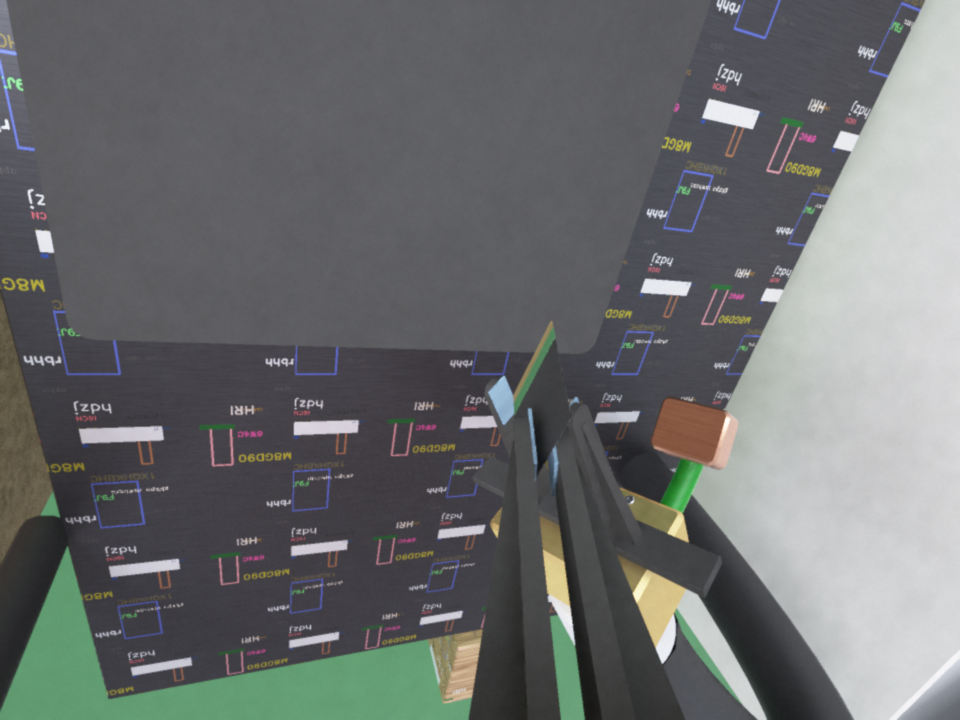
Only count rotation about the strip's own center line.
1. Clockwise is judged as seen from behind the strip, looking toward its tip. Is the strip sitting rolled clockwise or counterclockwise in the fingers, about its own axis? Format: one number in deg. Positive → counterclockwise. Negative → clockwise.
-21
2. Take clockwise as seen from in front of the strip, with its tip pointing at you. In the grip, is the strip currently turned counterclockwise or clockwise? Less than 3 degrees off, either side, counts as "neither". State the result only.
Counterclockwise
